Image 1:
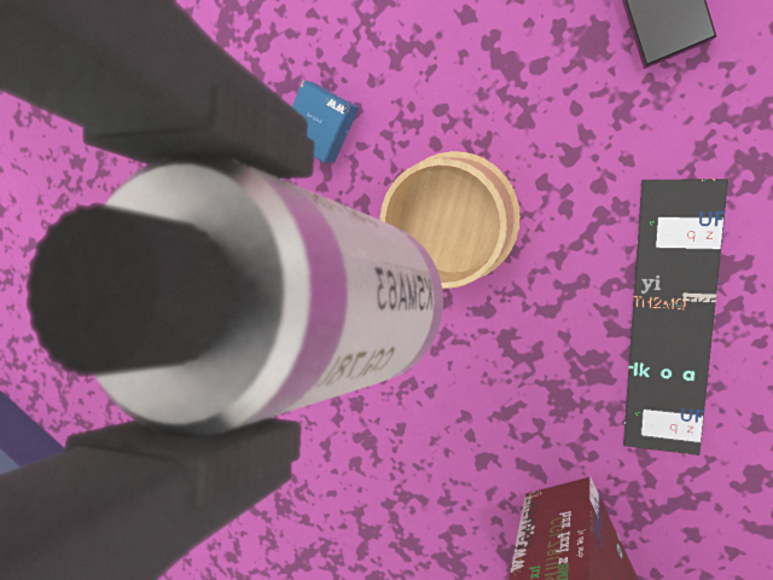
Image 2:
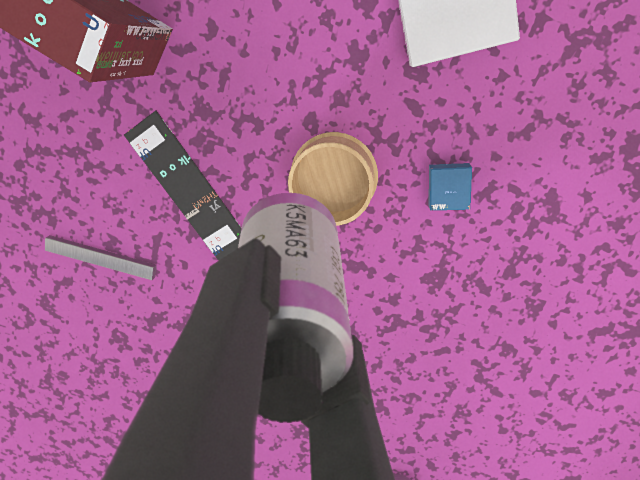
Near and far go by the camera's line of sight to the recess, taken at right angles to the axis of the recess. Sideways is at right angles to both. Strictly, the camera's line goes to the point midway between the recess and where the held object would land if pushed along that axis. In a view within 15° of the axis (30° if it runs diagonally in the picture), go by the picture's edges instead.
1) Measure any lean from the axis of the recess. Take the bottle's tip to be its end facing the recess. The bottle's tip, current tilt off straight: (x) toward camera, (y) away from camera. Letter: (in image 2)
x
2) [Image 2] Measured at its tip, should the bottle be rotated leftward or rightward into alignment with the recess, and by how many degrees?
Rightward, 14°
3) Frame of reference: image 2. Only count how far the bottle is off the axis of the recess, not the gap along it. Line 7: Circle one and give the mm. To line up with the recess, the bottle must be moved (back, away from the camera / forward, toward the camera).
Back, away from the camera, 1 mm
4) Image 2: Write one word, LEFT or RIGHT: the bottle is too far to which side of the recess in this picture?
LEFT
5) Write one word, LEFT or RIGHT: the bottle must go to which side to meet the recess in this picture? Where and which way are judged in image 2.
RIGHT
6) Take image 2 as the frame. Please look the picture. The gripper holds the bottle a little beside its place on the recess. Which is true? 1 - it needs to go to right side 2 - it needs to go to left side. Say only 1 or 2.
1
